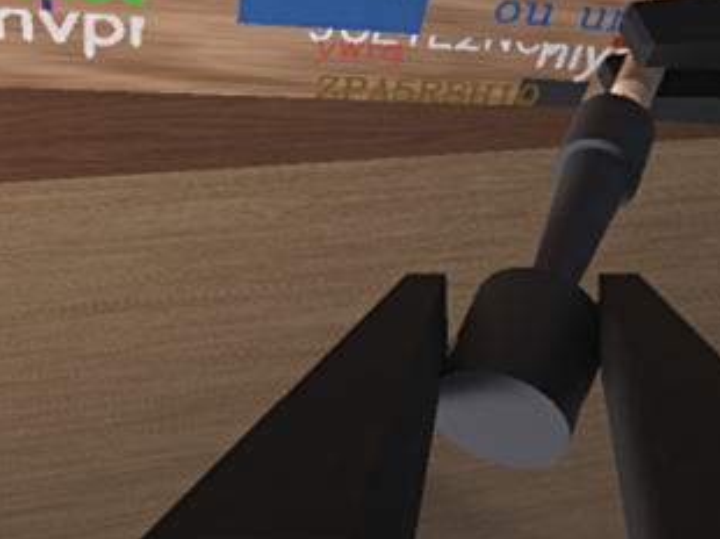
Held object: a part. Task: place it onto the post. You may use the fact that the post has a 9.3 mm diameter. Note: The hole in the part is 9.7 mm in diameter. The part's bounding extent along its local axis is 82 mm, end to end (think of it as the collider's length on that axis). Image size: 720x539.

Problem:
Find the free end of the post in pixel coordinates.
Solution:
(628, 101)
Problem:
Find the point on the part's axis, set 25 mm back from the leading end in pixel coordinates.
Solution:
(586, 199)
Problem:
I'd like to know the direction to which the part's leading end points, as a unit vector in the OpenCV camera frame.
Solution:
[0.29, -0.68, 0.67]
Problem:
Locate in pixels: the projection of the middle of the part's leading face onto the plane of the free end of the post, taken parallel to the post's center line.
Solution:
(631, 91)
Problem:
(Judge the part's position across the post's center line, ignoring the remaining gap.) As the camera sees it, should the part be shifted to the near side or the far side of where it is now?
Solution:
the far side
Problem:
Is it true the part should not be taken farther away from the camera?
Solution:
No
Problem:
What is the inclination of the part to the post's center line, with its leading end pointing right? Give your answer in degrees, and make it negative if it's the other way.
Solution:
-2
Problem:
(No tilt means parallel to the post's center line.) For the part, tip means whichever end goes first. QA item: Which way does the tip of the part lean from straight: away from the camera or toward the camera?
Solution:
The tip leans 4° away from the camera.
